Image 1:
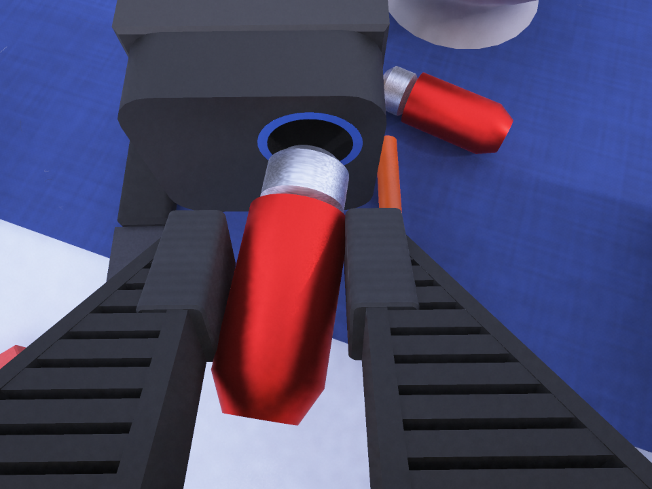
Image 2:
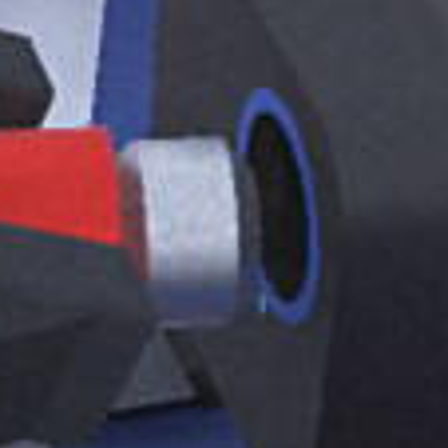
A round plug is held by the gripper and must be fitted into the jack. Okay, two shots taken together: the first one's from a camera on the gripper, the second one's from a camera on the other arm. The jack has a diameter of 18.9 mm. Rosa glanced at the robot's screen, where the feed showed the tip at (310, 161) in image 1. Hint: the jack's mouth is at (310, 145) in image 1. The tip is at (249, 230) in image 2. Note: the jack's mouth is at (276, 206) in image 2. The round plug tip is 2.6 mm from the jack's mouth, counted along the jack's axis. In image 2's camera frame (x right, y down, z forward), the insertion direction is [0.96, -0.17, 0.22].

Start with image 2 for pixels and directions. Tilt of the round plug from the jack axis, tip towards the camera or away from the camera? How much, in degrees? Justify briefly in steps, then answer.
If it were straight, the round plug would be seen about 73° from end-on
It's seen about 80° from end-on
Its tail end leans 80 - 73 = 7° away from the camera, so its tip points towards the camera
Final answer: Towards, 7 degrees
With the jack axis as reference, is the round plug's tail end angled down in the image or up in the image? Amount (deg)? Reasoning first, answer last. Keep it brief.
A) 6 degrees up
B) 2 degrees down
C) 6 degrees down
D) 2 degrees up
Tip at (249, 230)
10 mm back along its center line: (148, 234)
If it were straight, that would be at (152, 245)
The difference has a component of 10.8 px up in the image
At about 10.38 px/mm, that's 10.8 / 10.38 = 1.0 mm
Its tail end leans asin(1.0 / 10) = 6° that way, so its tip points down in the image
Final answer: A
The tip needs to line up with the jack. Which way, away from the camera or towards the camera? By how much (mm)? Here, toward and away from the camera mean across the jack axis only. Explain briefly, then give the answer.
Image 2: tip at (249, 230), jack at (276, 206)
Image 1: tip at (310, 161), jack at (310, 145)
Let g be the gap along the axis, d the offset away from image 2's camera, and s the offset downward in image 2
s ≈ 1.8 mm
In image 2 it looks 3.0 mm out along the axis: 0.95 g + 0.31 d = 3.0
In image 1 it looks 0.1 mm across the axis (right is positive): -0.74 d + 0.67 s = 0.1
Solving: g = 2.7 mm, d = 1.5 mm
Final answer: Towards, 1.5 mm
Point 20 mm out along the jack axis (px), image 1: (310, 228)
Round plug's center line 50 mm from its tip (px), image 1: (265, 393)
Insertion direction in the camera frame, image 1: [-0.01, -0.93, 0.37]
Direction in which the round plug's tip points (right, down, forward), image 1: [0.15, -0.92, 0.36]
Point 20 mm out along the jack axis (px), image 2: (79, 237)
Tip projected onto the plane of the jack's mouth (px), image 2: (274, 226)
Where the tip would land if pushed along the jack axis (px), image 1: (310, 151)
